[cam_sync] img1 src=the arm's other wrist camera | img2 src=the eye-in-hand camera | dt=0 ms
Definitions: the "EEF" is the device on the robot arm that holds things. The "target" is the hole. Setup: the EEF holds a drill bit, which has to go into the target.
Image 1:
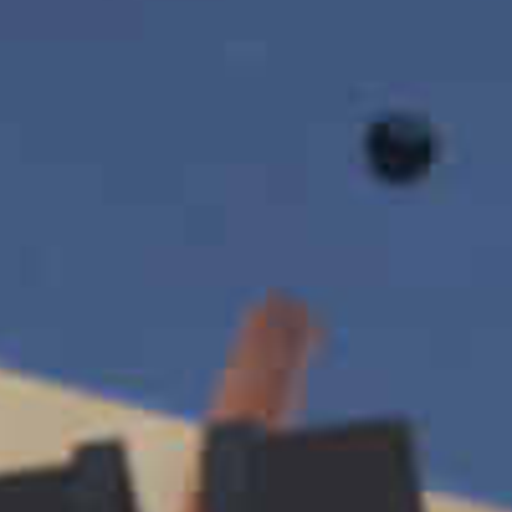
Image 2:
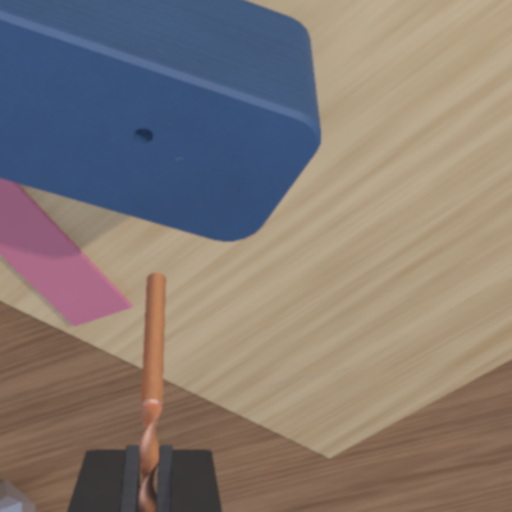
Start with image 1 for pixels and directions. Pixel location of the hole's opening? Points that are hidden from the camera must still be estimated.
(399,149)
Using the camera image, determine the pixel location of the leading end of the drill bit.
(277,329)
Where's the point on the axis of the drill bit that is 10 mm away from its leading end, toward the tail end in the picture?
(257,394)
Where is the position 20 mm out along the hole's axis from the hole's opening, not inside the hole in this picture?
(374,222)
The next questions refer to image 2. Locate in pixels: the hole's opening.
(143,135)
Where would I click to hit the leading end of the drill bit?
(156,277)
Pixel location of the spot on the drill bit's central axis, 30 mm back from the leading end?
(150,442)
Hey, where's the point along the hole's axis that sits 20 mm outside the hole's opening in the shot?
(138,218)
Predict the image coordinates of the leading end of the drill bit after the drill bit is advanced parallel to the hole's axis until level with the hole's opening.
(161,129)
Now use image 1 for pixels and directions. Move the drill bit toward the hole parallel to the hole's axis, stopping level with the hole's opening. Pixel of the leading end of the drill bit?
(335,189)
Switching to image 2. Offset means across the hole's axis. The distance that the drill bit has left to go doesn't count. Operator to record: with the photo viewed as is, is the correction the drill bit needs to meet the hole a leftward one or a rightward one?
Leftward
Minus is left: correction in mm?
-3.3 mm
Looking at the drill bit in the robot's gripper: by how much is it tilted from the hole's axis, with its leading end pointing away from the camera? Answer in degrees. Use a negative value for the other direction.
+2.8
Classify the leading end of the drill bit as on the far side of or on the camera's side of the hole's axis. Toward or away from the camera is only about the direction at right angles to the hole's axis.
Camera's side
